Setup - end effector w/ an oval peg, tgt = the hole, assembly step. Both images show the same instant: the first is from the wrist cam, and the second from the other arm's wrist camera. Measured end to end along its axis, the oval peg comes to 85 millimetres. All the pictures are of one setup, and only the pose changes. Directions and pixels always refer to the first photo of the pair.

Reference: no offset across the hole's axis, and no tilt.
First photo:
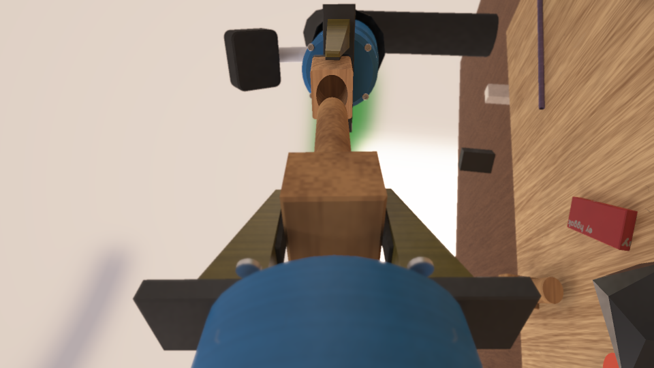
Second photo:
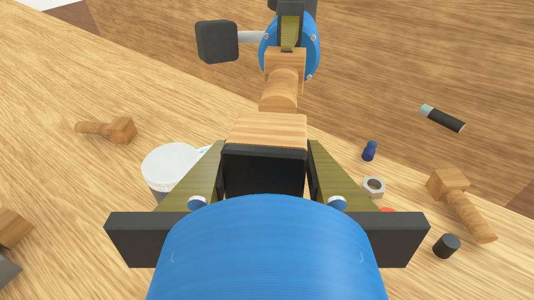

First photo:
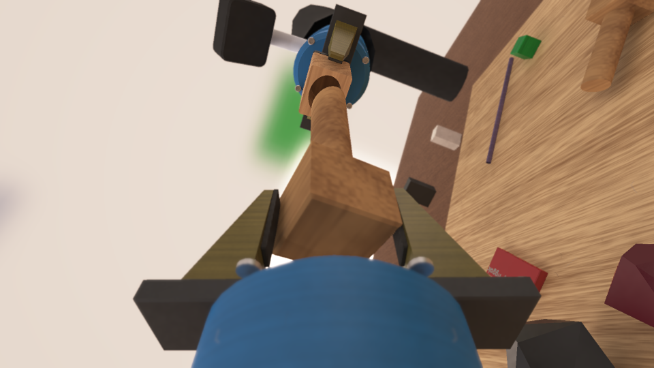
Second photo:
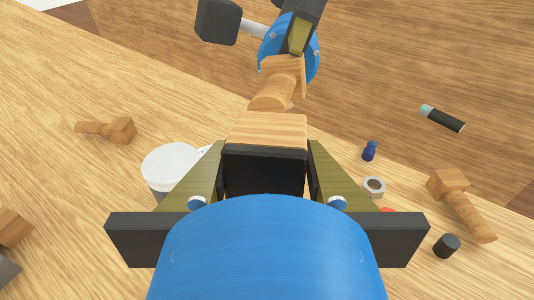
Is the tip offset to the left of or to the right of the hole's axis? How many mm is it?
Right, 2 mm

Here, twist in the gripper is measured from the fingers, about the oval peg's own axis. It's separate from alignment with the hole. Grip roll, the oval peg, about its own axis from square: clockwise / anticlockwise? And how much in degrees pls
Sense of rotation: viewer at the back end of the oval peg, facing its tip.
Clockwise, 28°

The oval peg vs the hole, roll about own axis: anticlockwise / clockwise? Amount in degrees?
Clockwise, 9°

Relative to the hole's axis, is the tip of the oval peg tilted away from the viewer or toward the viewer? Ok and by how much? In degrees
Toward, 6°

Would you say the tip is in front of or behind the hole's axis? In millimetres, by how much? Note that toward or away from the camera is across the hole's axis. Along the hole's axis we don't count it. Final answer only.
In front, 6 mm

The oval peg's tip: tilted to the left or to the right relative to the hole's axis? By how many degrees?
Left, 2°
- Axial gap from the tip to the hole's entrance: 28 mm

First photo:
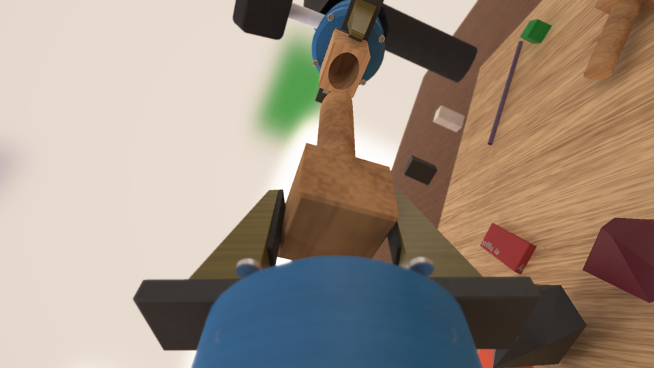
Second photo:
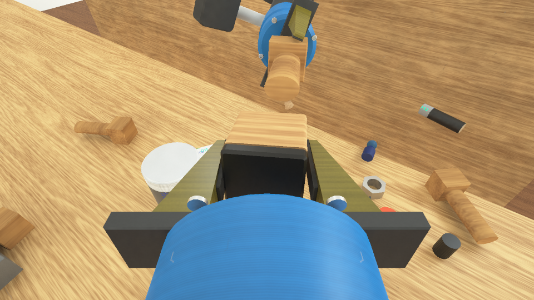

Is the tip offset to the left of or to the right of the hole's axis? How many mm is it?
Left, 4 mm

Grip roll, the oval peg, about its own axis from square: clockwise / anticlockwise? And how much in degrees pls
Clockwise, 19°

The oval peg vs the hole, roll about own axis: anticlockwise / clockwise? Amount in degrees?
Anticlockwise, 1°

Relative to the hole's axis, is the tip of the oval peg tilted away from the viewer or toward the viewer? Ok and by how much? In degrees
0°

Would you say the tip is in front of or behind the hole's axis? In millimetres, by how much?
In front, 1 mm

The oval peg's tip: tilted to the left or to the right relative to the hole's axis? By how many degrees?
0°
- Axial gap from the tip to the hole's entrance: 50 mm
